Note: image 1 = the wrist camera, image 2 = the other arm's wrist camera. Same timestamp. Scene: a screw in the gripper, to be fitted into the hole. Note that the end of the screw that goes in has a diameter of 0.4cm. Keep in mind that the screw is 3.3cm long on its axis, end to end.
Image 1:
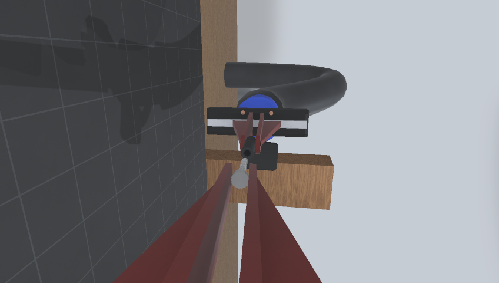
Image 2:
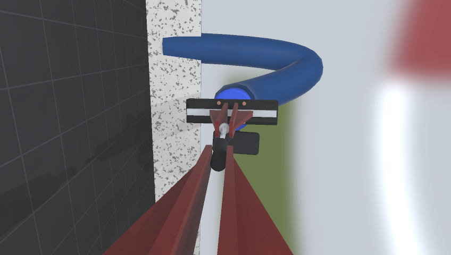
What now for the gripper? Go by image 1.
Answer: It's lined up and straight, so push it straight in.
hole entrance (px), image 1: (247, 153)
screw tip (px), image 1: (244, 160)
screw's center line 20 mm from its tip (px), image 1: (242, 171)
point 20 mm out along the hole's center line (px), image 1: (244, 161)
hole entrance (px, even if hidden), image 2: (221, 143)
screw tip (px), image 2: (222, 137)
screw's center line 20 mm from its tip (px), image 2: (223, 131)
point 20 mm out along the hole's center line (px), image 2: (222, 137)
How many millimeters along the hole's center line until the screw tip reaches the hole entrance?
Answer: Hard to tell from this far: probably 1 to 22 mm. A closer look would settle it.
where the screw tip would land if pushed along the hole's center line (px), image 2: (221, 143)
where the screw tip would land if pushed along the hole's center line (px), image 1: (247, 153)
